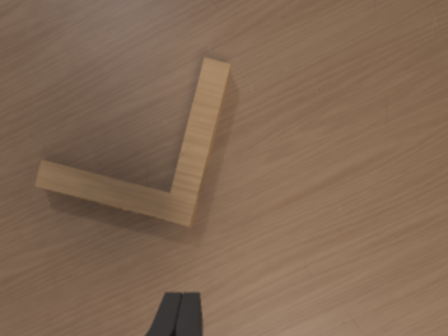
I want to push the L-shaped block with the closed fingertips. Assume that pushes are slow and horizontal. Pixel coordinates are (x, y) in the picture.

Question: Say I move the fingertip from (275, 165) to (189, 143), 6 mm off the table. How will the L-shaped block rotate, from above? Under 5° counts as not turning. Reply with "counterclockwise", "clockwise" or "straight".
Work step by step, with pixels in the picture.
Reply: In the picture, it goes mostly left.
The center of mass is at (156, 166).
The push's line passes above the center of mass.
Pushing left, above the center of mass, turns it counterclockwise.
Answer: counterclockwise
